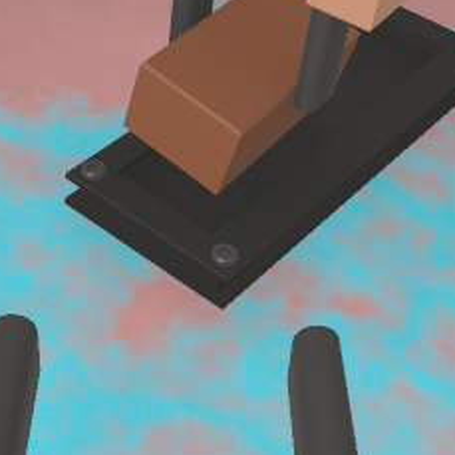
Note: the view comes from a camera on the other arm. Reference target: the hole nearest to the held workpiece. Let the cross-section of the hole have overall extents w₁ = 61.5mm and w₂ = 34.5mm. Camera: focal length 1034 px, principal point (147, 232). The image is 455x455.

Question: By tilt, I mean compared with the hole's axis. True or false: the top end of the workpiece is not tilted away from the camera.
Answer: True

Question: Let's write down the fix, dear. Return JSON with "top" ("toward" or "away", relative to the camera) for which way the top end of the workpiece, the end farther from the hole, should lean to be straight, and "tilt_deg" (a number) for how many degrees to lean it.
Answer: {"top": "away", "tilt_deg": 5.8}

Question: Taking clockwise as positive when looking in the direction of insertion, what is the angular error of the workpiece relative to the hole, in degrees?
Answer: -3.7°

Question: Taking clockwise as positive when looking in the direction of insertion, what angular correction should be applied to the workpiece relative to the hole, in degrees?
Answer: 3.7°

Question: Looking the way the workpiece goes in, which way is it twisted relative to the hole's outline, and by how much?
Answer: Counterclockwise, 3.7°

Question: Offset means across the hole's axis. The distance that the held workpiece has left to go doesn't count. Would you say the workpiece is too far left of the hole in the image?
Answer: Yes

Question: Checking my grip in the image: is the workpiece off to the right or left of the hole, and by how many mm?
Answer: Left, 2.0 mm

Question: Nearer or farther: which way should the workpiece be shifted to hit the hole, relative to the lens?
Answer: Farther

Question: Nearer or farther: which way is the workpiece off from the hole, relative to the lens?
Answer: Nearer

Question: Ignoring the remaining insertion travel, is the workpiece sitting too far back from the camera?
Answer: No.

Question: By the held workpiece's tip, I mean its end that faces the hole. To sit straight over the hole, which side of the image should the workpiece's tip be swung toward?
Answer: Right

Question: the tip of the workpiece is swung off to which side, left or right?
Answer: left

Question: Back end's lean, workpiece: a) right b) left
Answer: a
